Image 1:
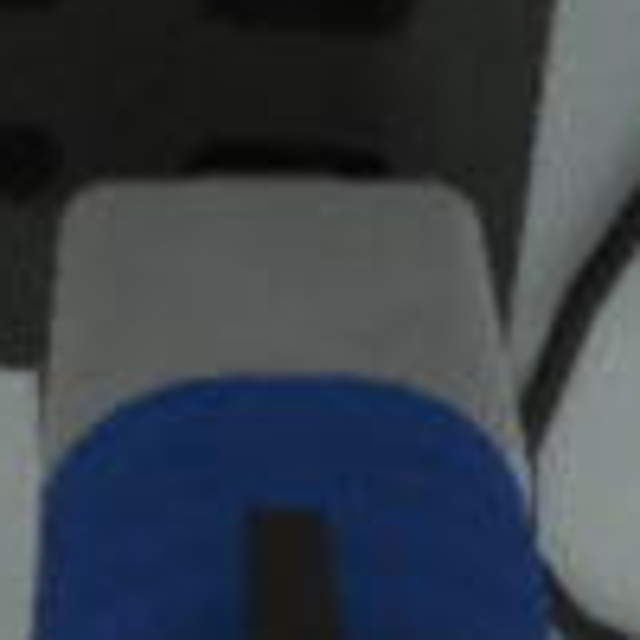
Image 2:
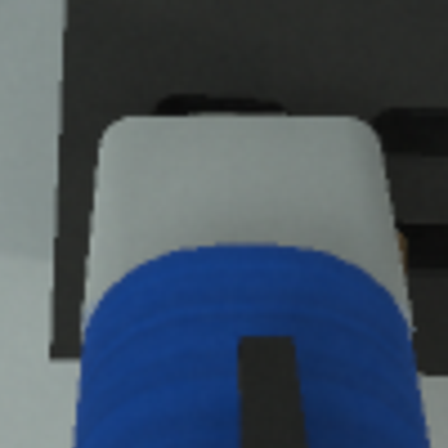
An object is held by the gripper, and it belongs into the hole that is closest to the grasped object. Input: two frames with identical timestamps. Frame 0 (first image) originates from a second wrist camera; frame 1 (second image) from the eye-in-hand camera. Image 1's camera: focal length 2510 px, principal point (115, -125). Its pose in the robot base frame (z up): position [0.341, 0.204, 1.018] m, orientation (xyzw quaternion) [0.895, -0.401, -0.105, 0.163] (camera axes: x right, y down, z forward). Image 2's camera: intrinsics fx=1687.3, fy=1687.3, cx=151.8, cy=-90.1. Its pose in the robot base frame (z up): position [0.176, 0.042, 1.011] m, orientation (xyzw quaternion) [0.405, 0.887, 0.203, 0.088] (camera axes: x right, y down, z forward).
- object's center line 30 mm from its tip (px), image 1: (276, 414)
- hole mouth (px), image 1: (288, 186)
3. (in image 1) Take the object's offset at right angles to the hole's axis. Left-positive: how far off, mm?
2.1 mm
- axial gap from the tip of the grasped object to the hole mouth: 0.29 cm
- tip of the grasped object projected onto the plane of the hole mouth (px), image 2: (236, 121)
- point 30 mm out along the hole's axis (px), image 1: (291, 377)
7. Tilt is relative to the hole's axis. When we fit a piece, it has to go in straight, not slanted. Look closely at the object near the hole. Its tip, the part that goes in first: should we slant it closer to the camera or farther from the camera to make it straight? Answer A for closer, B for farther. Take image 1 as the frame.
B
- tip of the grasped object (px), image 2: (237, 134)
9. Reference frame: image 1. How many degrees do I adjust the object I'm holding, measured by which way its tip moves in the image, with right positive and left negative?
2°
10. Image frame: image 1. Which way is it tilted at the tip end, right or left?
left
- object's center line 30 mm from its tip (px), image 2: (243, 273)
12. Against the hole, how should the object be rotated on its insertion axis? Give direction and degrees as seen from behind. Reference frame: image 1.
Clockwise 4°
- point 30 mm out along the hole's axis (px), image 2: (231, 267)
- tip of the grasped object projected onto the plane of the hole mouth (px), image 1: (264, 191)
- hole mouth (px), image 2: (220, 125)
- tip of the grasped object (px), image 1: (264, 208)
